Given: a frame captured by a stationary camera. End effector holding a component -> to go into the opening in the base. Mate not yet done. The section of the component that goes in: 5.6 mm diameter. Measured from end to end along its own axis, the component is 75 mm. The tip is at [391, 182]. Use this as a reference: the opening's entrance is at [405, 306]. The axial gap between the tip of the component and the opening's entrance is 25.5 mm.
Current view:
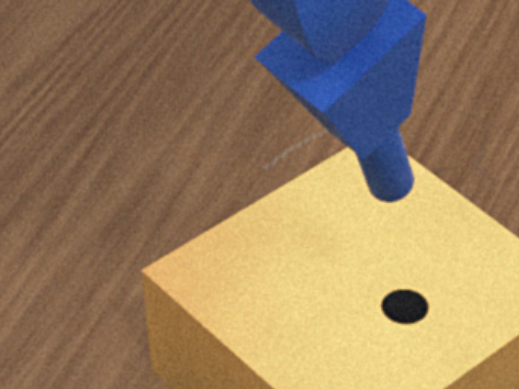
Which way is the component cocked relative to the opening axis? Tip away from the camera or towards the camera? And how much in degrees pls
17° away

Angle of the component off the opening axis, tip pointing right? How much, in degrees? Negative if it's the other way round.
12

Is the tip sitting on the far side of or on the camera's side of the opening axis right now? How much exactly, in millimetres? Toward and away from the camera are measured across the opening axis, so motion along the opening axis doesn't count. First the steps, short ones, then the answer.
Tip at [391, 182], opening at [405, 306]
Gap along the axis ≈ 25.5 mm
Pushed straight in, it lands at [382, 326]
Its miss has a component of 21.9 px towards the camera
Scale that way ≈ 5.7 px/mm
Offset = 21.9 / 5.7 = 3.8 mm
Final answer: 3.8 mm to the camera's side
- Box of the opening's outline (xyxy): [380, 288, 428, 324]
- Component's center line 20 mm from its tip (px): [358, 89]
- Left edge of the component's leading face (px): [368, 183]
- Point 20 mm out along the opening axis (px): [413, 196]
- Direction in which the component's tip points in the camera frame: [0.18, 0.40, 0.90]
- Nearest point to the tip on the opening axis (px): [416, 162]
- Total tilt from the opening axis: 21°
